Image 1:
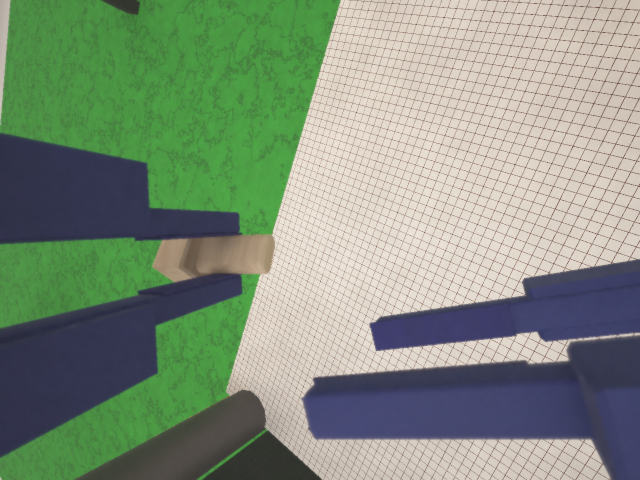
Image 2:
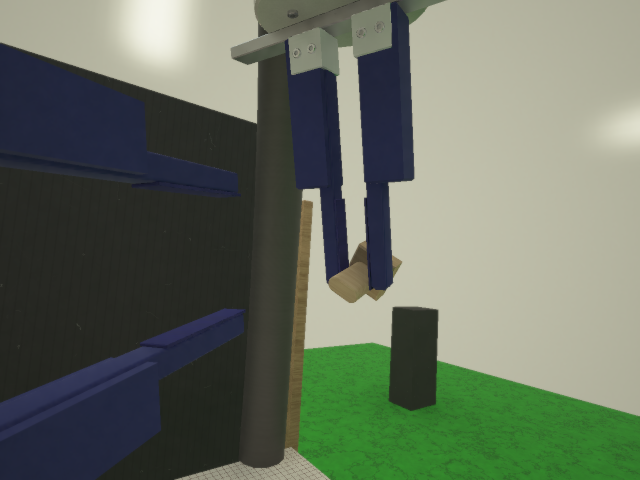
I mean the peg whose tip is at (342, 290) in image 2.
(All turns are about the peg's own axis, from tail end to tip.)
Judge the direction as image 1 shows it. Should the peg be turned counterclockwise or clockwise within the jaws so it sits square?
counterclockwise
